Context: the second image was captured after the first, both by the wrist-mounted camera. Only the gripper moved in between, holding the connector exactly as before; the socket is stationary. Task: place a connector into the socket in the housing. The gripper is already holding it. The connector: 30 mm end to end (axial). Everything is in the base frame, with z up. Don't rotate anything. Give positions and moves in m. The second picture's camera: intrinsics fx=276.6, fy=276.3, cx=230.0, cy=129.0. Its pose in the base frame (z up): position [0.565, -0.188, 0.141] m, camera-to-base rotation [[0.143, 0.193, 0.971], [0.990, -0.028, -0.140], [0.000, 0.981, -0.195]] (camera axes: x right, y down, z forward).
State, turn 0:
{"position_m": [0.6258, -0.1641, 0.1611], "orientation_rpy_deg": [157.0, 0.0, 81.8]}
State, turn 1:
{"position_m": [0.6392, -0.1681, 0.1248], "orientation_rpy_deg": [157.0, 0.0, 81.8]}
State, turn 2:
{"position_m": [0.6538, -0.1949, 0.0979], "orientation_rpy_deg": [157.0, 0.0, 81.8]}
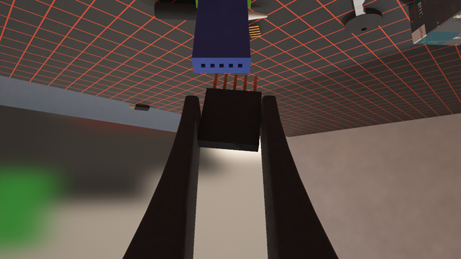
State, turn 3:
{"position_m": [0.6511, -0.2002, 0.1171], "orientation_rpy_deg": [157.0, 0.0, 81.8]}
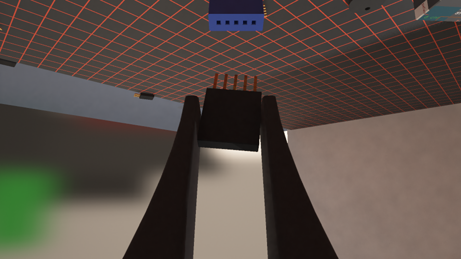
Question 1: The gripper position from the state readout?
[0.6511, -0.2002, 0.1171]

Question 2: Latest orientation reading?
[157.0, 0.0, 81.8]

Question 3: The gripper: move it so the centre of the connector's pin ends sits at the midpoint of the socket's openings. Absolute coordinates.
[0.6570, -0.2009, 0.0922]

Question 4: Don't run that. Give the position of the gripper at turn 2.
[0.6538, -0.1949, 0.0979]

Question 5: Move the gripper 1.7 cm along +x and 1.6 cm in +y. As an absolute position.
[0.6681, -0.1842, 0.1171]
